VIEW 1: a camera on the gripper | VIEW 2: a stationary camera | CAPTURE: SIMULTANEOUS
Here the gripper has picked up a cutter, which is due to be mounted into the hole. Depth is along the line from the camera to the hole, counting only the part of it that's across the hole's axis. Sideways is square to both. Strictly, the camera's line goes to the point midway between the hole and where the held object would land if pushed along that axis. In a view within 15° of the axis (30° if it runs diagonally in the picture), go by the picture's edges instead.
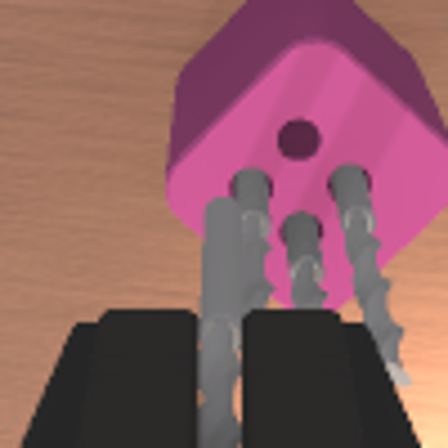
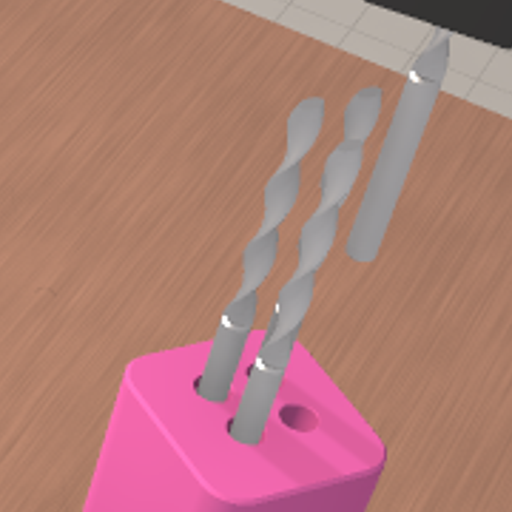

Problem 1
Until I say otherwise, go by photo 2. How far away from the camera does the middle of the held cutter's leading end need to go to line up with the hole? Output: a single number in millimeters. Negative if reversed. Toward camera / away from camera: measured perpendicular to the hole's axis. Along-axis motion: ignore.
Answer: -10
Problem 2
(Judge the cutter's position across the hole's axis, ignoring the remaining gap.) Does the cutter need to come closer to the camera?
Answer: Yes.
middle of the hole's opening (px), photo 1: [298, 140]
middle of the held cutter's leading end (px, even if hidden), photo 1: [223, 212]
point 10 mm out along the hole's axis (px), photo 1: [302, 166]
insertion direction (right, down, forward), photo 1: [0.00, -0.30, 0.95]
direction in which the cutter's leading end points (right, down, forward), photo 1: [0.01, -0.30, 0.95]
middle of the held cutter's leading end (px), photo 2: [359, 254]
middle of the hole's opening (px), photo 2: [299, 417]
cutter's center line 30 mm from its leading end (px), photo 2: [423, 83]
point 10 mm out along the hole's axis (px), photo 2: [318, 368]
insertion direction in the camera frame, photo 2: [-0.12, 0.67, 0.73]
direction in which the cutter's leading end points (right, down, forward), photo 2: [-0.12, 0.68, 0.73]
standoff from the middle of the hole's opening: 24 mm
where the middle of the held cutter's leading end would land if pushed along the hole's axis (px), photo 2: [312, 376]
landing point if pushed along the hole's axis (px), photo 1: [223, 143]
